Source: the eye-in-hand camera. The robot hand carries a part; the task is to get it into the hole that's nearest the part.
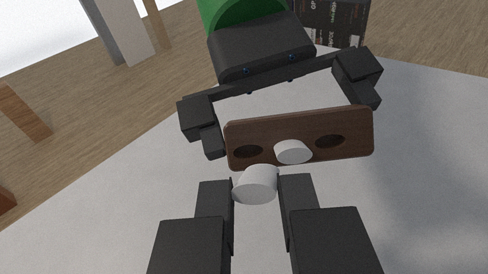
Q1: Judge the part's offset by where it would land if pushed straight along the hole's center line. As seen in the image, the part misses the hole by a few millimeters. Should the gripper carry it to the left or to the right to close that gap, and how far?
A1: To the left, 7.7 mm
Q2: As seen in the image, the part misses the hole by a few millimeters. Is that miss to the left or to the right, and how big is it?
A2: To the right, 7.7 mm
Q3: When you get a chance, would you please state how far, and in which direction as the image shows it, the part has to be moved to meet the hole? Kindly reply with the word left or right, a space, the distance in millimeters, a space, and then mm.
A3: left 7.7 mm
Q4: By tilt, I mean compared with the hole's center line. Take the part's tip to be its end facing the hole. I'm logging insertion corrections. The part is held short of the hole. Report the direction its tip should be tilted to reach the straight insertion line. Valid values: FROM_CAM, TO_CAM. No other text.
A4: TO_CAM
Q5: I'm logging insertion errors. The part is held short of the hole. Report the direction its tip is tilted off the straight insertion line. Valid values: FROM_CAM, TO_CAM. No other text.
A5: FROM_CAM
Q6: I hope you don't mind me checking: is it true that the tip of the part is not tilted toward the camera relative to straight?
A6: Yes
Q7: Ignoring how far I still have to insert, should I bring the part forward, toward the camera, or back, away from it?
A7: I should bring it forward.
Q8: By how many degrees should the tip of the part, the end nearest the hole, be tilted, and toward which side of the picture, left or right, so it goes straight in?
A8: 8° to the left
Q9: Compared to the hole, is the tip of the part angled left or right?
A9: Right.
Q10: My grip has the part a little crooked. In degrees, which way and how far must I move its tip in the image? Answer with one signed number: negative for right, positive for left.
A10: 8°
